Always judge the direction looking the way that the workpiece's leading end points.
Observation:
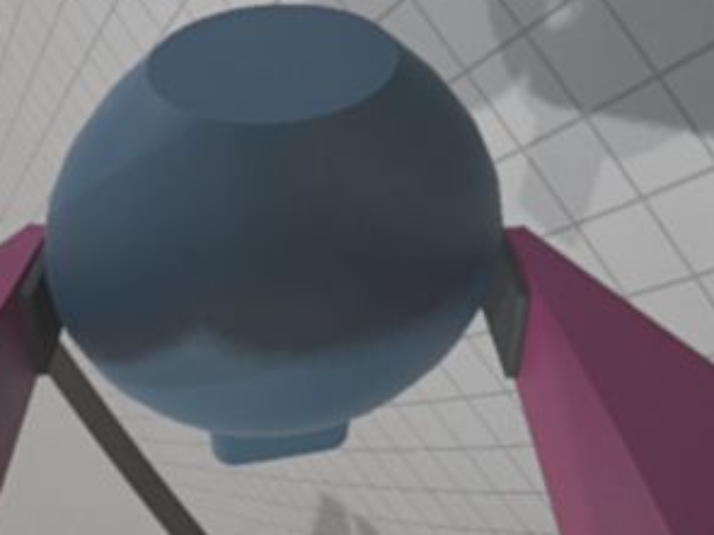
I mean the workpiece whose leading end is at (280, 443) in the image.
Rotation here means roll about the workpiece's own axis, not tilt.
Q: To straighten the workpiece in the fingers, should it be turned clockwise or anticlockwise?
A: Clockwise
